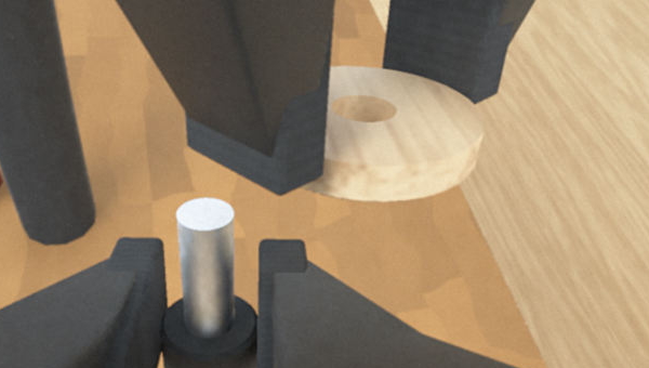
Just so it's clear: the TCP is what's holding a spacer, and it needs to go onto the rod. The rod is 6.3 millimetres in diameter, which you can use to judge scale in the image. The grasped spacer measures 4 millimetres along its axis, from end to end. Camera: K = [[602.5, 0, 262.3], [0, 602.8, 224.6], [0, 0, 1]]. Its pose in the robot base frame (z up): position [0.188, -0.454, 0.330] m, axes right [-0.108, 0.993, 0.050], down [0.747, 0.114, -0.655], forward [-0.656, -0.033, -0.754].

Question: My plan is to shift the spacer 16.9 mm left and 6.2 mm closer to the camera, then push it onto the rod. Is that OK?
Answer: Yes. It's already straight, so go ahead.
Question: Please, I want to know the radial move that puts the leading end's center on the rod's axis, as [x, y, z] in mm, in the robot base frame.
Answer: [6.9, -16.6, 0.8]
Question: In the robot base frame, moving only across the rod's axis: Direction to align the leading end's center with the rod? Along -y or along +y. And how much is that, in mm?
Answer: -y, 16.6 mm
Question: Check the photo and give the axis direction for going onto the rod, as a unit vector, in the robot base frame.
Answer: [0.23, 0.05, -0.97]
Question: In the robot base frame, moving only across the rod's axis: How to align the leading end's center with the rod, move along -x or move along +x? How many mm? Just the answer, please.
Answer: +x, 6.9 mm
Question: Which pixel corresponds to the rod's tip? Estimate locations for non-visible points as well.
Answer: [205, 213]
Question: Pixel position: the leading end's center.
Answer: [359, 142]
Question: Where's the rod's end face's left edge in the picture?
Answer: [177, 212]
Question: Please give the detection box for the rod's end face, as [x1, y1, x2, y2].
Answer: [176, 198, 233, 229]
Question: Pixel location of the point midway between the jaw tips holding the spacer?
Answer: [356, 119]
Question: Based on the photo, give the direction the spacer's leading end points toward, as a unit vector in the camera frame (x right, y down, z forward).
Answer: [-0.02, 0.82, 0.58]
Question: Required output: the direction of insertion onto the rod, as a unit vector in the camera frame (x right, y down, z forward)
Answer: [-0.02, 0.82, 0.58]
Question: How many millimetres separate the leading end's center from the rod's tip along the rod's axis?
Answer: 6.5 mm
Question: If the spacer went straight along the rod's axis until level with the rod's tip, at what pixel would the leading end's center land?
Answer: [353, 191]
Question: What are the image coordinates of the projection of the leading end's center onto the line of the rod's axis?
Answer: [203, 162]
